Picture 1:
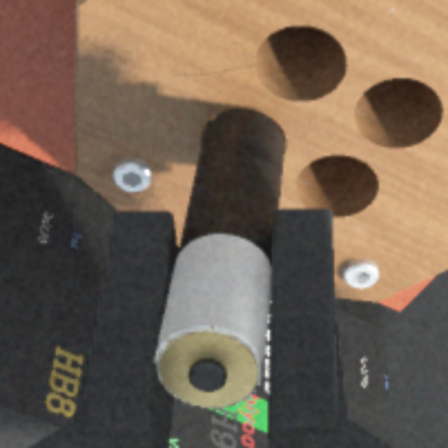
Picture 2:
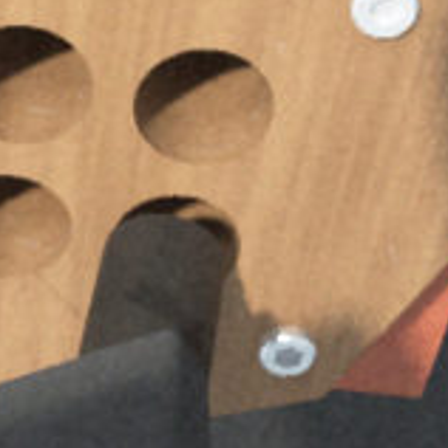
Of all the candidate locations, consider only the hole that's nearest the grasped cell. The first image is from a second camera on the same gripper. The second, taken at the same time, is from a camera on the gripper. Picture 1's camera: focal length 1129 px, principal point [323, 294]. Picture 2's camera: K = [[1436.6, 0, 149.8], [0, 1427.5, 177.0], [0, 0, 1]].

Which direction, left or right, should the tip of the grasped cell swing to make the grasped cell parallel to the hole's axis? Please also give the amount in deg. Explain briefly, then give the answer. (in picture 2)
Tip at [165, 255]
10 mm back along its center line: [147, 344]
If it were straight, that would be at [166, 336]
The difference has a component of 19.2 px left
At about 12.69 px/mm, that's 19.2 / 12.69 = 1.5 mm
Its tail end leans asin(1.5 / 10) = 9° that way, so its tip points right
Final answer: Left, 9°
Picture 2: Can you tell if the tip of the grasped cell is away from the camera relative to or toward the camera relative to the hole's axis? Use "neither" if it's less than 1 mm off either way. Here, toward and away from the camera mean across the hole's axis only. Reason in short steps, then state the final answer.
Picture 2: tip at [165, 255], hole at [175, 246]
Picture 1: tip at [244, 143], hole at [243, 143]
Let g be the gap along the axis, d the offset away from picture 2's camera, and s the offset to the right in picture 2
s ≈ -0.8 mm
In picture 2 it looks 0.7 mm out along the axis: 0.63 g + 0.77 d = 0.7
In picture 1 it looks 0.0 mm out along the axis: 0.64 g - 0.22 d + 0.74 s = 0.0
Solving: g = 1.0 mm, d = 0.1 mm
Final answer: neither
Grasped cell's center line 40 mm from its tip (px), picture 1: [212, 344]
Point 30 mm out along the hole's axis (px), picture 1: [233, 318]
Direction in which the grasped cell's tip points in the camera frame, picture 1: [0.02, -0.60, 0.80]
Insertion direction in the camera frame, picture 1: [-0.01, -0.73, 0.68]
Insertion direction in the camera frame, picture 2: [0.00, -0.60, 0.80]
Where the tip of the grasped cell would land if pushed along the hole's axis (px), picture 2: [165, 248]
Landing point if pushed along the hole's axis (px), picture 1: [244, 138]
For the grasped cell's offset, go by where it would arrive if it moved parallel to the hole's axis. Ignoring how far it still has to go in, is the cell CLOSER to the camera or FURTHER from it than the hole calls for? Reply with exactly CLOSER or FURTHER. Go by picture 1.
CLOSER
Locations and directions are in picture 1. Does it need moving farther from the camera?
Yes.
